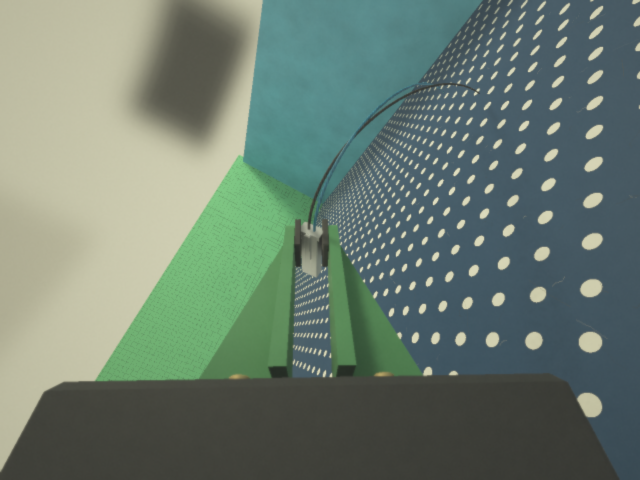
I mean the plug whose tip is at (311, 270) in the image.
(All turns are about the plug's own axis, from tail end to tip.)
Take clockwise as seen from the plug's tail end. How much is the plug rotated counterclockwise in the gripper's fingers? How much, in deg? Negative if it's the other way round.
-29
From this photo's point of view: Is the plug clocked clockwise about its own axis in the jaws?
Yes
